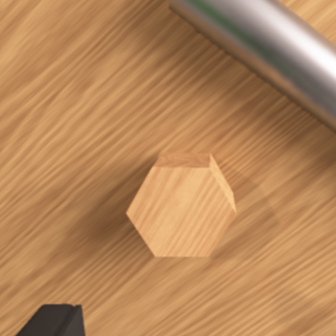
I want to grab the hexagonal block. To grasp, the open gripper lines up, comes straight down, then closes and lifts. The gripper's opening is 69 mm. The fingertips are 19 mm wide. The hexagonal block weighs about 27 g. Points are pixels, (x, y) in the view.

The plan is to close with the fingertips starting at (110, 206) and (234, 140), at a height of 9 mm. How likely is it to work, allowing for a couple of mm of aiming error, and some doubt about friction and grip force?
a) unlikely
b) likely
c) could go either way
b
